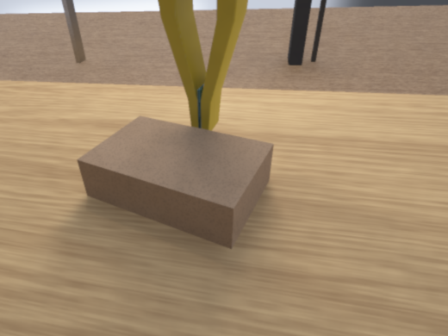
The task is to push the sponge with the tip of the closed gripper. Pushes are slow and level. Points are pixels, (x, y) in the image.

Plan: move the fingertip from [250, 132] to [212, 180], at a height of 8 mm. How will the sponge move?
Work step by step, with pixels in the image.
In the image, it goes mostly down.
The center of mass is at [177, 170]. Projected to the push's height, it's at [178, 177].
The push's line passes right of the center of mass.
Pushing down, right of the center of mass, turns it clockwise.
Answer: It slides, and turns clockwise by about 25° (seen from above).
